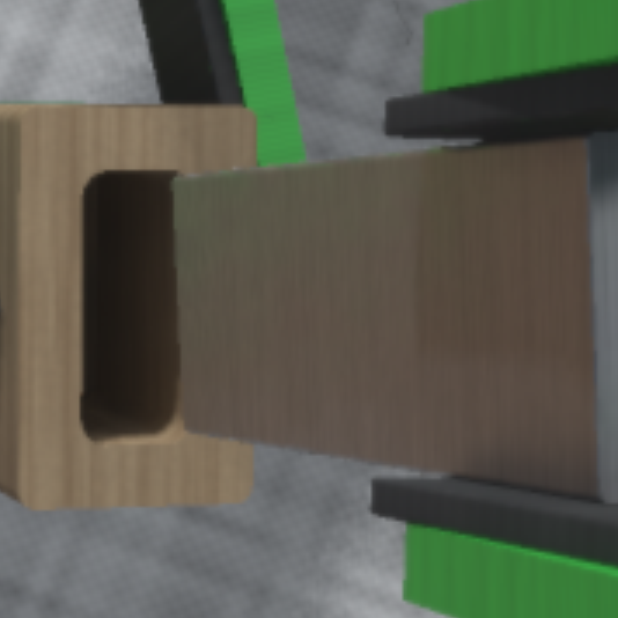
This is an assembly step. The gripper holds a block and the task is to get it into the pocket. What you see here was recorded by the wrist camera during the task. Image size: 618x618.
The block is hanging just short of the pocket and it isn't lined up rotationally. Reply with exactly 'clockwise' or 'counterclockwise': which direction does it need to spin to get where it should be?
clockwise
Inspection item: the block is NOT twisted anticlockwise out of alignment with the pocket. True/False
False
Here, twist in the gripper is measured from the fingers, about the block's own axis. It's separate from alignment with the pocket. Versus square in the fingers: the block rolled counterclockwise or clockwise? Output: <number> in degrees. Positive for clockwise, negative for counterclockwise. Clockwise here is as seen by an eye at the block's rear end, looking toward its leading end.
-4.7
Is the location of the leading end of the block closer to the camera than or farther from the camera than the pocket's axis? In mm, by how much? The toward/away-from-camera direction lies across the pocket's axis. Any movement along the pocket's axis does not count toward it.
Closer, 1 mm
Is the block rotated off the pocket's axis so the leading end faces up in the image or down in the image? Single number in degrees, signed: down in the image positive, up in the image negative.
3.7
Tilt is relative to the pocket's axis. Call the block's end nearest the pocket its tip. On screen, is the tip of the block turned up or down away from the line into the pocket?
down
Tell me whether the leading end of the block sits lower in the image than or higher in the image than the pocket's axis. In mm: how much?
Higher, 2 mm
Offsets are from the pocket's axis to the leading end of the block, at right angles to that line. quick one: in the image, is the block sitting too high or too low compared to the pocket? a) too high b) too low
a
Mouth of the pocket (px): (138, 308)
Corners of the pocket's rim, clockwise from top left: (82, 170), (196, 170), (193, 442), (80, 445)
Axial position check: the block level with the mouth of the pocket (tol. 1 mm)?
No
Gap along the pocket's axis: 21 mm
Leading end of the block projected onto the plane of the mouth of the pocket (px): (134, 283)
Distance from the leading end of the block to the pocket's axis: 2 mm
